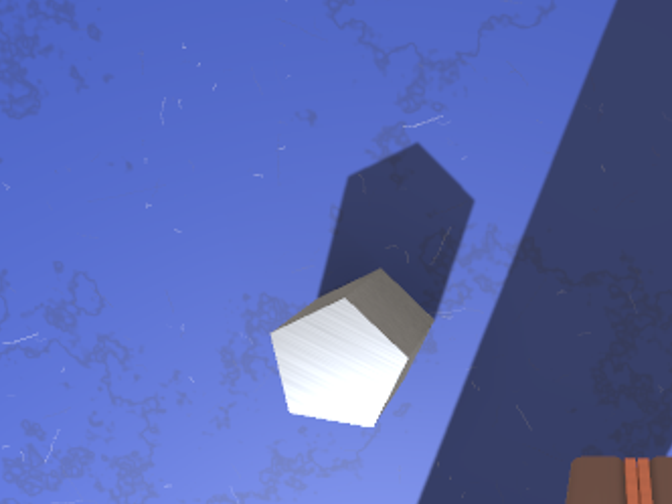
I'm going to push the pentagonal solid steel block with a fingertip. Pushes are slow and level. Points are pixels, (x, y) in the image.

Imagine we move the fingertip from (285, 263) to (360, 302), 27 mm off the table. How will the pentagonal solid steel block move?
It slides, and turns clockwise by about 25° (seen from above).
